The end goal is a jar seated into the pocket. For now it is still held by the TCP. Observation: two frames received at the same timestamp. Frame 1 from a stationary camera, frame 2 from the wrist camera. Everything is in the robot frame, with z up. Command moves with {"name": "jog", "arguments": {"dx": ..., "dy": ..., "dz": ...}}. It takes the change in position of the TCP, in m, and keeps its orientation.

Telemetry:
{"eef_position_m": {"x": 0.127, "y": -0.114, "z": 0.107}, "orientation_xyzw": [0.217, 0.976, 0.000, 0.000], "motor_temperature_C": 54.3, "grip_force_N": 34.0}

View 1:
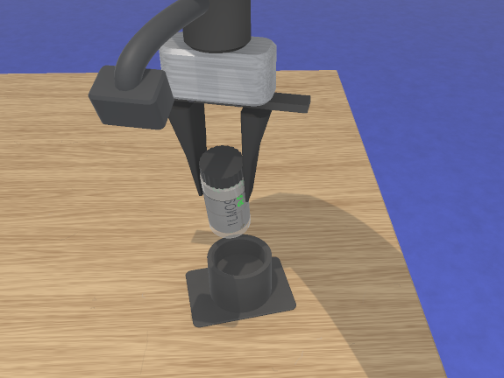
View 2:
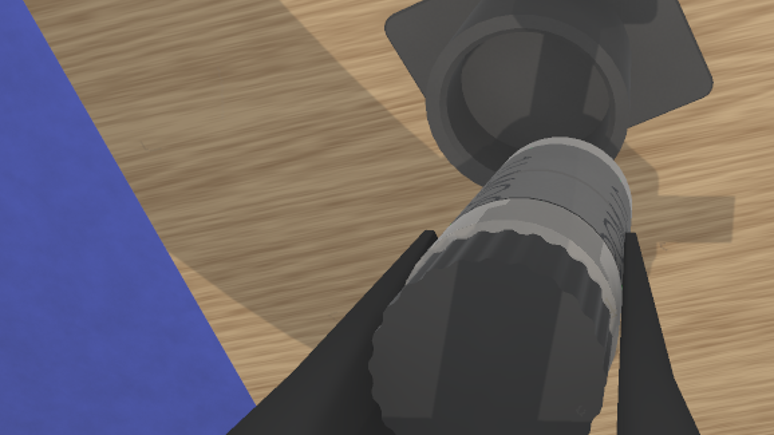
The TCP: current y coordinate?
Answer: -0.114 m
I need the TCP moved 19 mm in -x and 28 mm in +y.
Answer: {"name": "jog", "arguments": {"dx": -0.019, "dy": 0.028, "dz": 0.000}}
